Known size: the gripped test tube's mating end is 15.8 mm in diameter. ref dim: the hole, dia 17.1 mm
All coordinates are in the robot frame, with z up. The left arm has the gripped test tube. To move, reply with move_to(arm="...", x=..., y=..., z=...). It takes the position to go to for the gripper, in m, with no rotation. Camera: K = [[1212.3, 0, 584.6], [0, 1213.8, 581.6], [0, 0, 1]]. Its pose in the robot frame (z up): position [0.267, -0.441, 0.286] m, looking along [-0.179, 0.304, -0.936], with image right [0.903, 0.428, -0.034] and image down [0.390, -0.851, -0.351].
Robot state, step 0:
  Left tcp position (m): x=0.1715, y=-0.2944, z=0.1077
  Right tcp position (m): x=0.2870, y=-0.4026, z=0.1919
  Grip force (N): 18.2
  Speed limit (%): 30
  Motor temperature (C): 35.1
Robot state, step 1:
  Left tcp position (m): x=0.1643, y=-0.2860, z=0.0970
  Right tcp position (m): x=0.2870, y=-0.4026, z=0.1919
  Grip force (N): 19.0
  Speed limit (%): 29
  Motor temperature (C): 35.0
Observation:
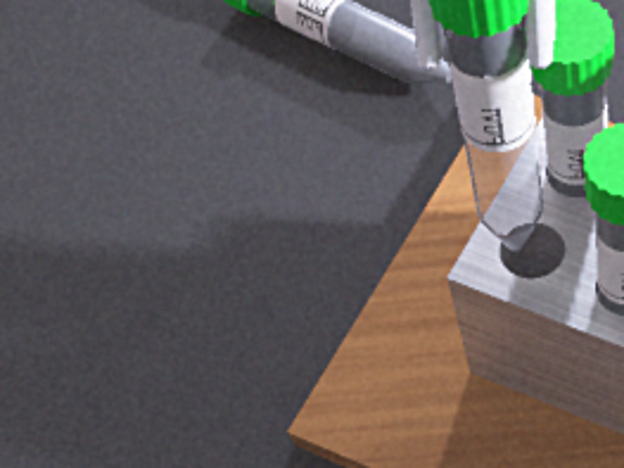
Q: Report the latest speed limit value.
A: 29%
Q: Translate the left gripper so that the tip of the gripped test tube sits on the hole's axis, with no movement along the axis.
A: move_to(arm="left", x=0.1649, y=-0.2795, z=0.0970)
